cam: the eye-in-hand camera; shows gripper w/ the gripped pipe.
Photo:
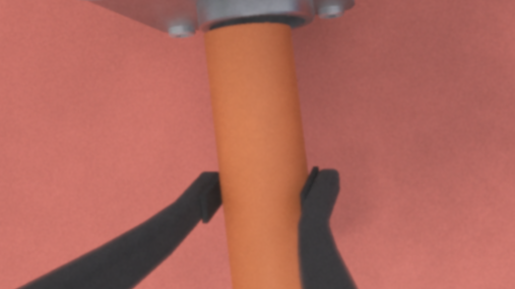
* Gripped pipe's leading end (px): (247, 31)
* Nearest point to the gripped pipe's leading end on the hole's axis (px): (258, 31)
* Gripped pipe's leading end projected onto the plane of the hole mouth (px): (246, 25)
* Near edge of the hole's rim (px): (257, 16)
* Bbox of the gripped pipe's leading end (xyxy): [203, 23, 290, 40]
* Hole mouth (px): (258, 25)
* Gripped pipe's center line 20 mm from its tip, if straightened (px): (259, 131)
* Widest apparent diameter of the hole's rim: 96 px
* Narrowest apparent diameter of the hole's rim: 17 px
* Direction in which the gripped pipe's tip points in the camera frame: [-0.13, -0.99, 0.06]
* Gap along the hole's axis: 1.3 mm
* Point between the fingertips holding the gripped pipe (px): (271, 179)

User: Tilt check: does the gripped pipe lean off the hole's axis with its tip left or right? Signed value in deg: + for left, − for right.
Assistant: 0
